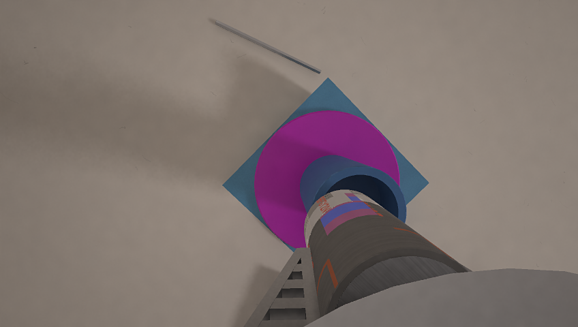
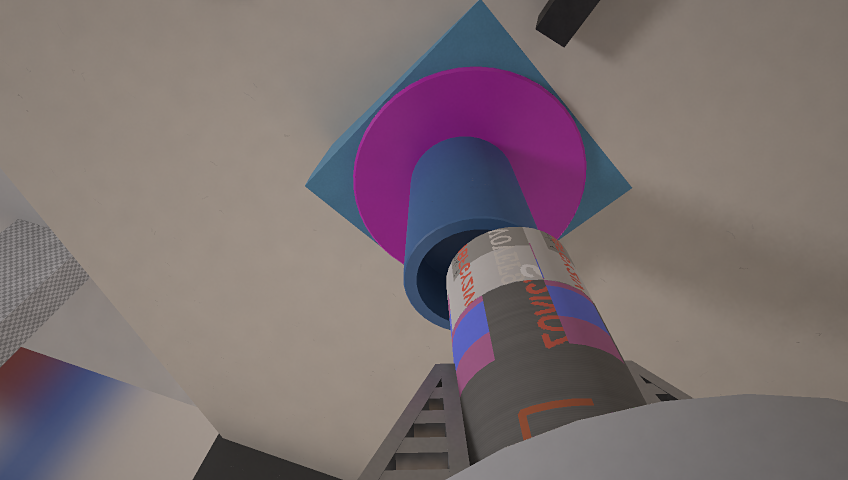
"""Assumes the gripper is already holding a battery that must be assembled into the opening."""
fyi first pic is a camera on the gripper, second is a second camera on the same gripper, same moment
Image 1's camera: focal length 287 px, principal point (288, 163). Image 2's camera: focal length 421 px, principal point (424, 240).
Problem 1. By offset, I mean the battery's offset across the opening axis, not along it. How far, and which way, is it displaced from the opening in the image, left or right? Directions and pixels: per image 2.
8 mm right

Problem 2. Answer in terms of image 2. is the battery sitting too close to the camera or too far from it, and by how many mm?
too close to the camera, 3 mm

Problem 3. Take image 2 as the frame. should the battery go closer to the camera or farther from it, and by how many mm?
farther from the camera, 3 mm

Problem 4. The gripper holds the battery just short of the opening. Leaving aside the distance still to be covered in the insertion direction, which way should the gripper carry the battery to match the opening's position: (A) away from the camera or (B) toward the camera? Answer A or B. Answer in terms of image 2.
A
